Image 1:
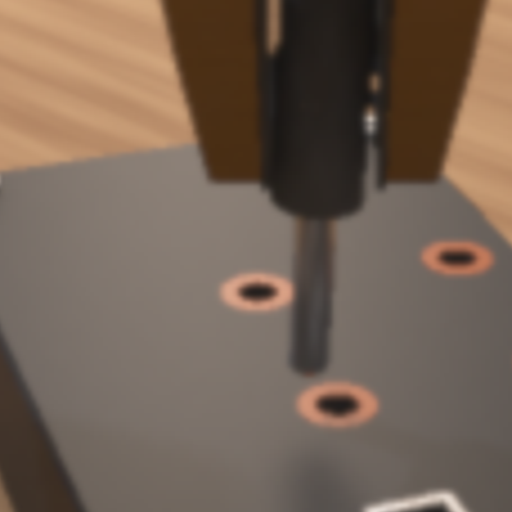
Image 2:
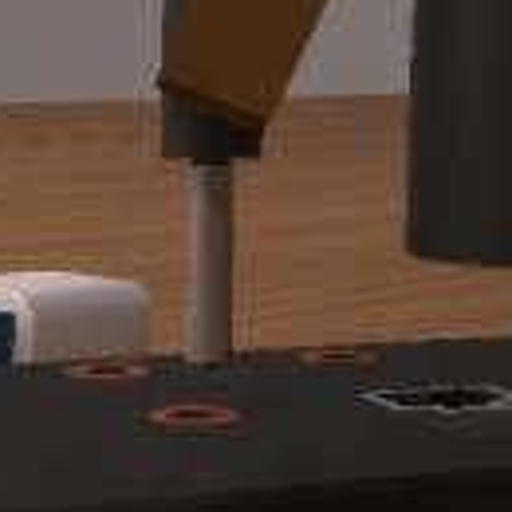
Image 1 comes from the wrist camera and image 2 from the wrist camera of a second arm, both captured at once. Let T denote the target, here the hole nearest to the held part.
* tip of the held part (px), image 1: (308, 369)
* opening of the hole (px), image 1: (337, 404)
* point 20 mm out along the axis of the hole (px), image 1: (341, 222)
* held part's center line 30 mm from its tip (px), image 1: (324, 73)
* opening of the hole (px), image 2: (194, 415)
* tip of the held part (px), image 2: (208, 367)
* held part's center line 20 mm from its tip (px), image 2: (211, 135)
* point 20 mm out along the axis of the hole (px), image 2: (201, 187)
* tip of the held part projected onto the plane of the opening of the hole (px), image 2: (207, 421)
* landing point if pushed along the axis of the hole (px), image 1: (307, 410)
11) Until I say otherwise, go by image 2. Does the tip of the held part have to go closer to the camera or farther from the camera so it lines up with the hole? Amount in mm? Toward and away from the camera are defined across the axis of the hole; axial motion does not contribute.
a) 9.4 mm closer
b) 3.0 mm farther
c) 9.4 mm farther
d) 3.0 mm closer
b
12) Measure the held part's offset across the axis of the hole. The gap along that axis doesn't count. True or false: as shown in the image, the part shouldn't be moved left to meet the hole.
False
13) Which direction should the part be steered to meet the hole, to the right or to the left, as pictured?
It should be steered to the left.
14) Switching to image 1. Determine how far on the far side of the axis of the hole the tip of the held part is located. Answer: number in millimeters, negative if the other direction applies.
-1.1
